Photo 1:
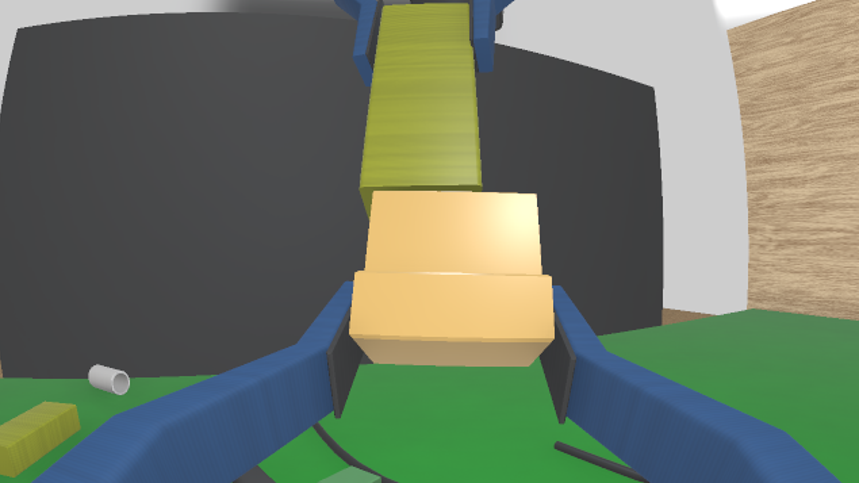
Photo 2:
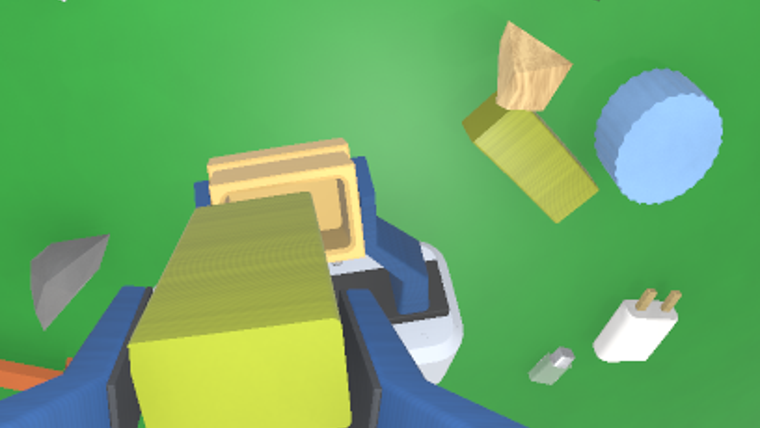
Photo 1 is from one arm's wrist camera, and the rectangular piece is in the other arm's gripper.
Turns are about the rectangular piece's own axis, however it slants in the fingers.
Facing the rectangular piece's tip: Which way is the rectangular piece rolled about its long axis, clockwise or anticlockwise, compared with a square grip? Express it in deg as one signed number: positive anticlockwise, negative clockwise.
-10.1

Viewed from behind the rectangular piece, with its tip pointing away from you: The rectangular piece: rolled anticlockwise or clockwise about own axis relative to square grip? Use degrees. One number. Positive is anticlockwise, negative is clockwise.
10.1

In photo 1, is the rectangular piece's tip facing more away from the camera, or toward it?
Toward

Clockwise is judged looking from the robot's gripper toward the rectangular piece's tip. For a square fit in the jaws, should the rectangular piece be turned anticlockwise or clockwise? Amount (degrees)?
Clockwise, 10.1°

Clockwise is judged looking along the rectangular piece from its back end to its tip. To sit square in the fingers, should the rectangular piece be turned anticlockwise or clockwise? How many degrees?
Clockwise, 10.1°
